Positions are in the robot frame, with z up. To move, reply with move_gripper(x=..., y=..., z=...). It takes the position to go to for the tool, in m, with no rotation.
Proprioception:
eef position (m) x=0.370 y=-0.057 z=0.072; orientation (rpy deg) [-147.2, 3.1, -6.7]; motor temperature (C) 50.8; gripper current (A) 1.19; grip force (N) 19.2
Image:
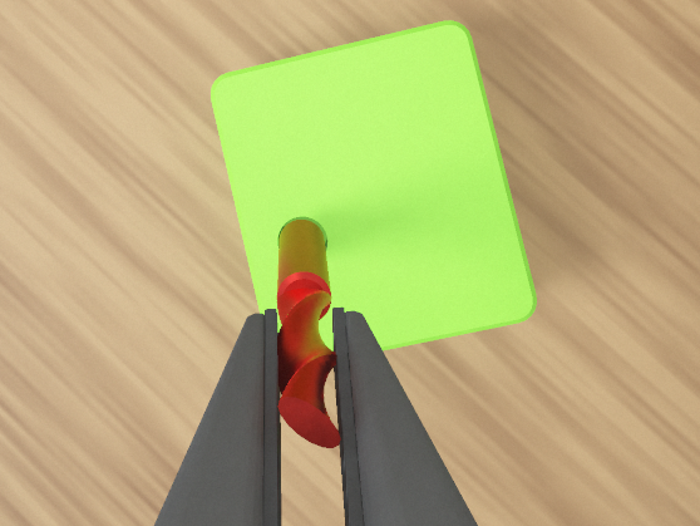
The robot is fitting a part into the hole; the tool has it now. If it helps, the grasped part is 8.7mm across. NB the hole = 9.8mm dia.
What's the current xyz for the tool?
x=0.370 y=-0.057 z=0.072

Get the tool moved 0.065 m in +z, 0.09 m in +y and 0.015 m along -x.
move_gripper(x=0.355, y=0.033, z=0.137)

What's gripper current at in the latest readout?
1.19 A
